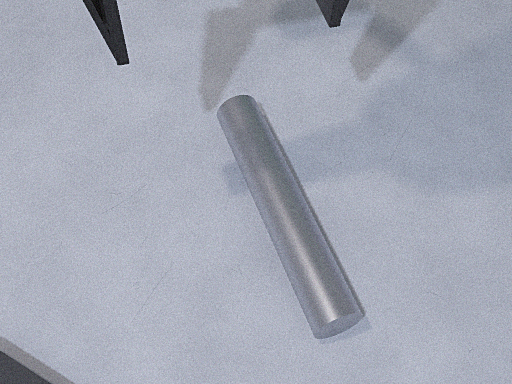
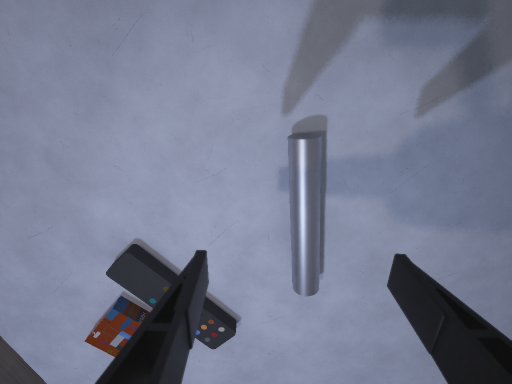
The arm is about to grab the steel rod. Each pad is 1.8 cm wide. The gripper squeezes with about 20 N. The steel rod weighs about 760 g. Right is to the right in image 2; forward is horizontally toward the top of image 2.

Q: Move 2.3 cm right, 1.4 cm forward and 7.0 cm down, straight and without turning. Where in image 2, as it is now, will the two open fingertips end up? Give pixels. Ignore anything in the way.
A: [254, 190] and [381, 192]

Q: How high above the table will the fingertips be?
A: 5.7 cm

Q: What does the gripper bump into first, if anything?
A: Nothing
